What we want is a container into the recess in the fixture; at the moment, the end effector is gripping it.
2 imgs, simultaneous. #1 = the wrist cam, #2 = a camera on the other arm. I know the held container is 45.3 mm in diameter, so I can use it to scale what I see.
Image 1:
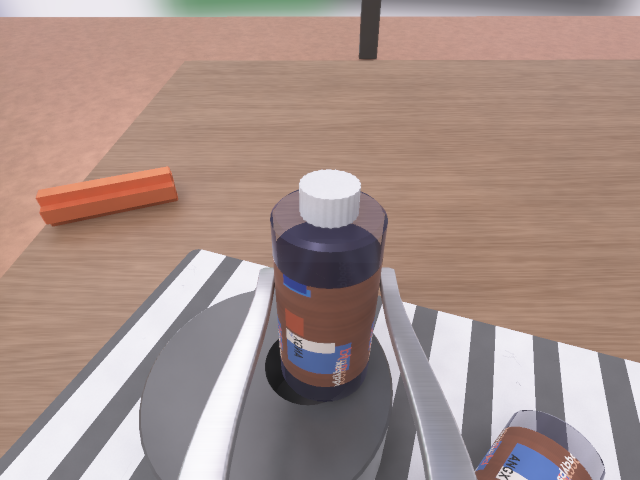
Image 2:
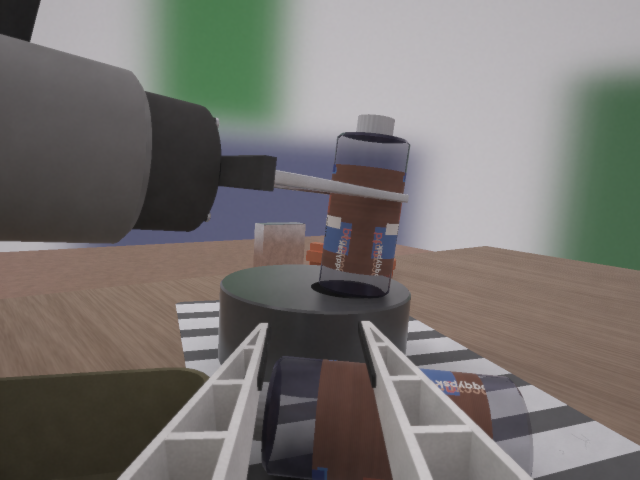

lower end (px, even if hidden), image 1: x=324, y=364
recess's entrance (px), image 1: x=309, y=362
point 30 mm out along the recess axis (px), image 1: x=307, y=328
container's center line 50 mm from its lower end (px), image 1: x=326, y=296
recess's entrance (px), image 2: x=346, y=288
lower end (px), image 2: x=353, y=289
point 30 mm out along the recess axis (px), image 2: x=349, y=243
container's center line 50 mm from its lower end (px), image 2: x=363, y=211
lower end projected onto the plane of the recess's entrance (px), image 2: x=353, y=291
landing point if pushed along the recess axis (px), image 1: x=324, y=365

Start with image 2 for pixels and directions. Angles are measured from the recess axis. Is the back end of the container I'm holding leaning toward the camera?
No.

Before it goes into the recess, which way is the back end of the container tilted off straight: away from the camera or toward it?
The back end is tilted 2° away from the camera.

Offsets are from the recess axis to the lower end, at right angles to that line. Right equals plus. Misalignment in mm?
4 mm

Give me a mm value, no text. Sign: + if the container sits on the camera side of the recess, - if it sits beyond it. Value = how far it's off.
7
